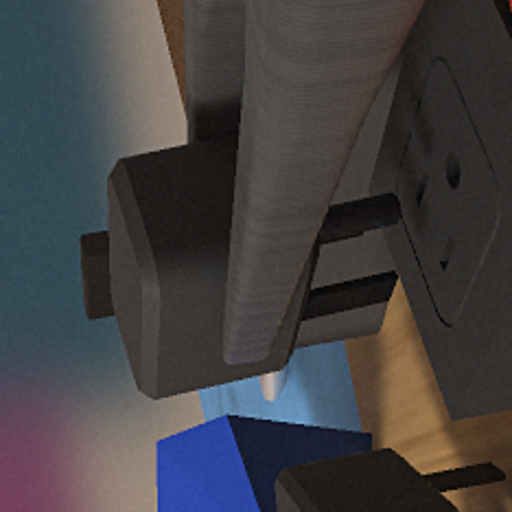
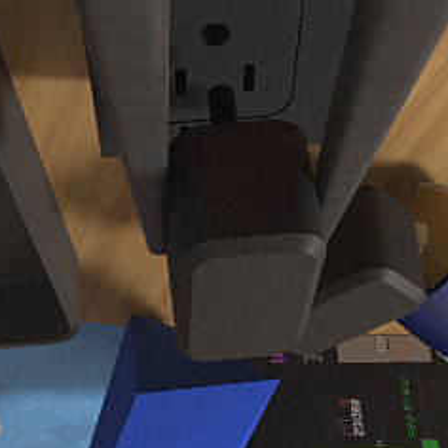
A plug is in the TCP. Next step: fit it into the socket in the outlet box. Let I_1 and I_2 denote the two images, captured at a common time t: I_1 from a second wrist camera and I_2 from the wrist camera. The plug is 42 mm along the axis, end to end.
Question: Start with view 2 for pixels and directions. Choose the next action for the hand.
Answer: Tilt the plug's back end 3.3° to the left, pivoting on its tip. Twist it 2.5° anticlockwise, as seen from its back end. Move the plug 5.7 mm nearer to the camera. Then guide it straight in.
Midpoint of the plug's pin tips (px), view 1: (387, 232)
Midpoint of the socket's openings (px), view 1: (442, 197)
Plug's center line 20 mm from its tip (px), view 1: (262, 259)
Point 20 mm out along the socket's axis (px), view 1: (313, 220)
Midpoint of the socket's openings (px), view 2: (215, 59)
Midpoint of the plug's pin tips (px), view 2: (218, 114)
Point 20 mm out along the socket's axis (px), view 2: (221, 150)
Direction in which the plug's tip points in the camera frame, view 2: [-0.10, -0.93, 0.37]
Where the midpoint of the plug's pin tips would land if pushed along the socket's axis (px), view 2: (215, 82)
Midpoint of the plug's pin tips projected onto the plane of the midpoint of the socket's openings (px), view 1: (434, 223)
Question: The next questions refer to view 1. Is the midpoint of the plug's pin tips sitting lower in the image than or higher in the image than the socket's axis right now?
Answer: Lower
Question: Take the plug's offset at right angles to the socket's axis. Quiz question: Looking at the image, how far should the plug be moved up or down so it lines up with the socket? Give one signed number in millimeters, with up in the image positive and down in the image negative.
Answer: +3.6 mm
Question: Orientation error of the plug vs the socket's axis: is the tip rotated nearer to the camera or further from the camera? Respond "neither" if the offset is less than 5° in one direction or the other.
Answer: neither
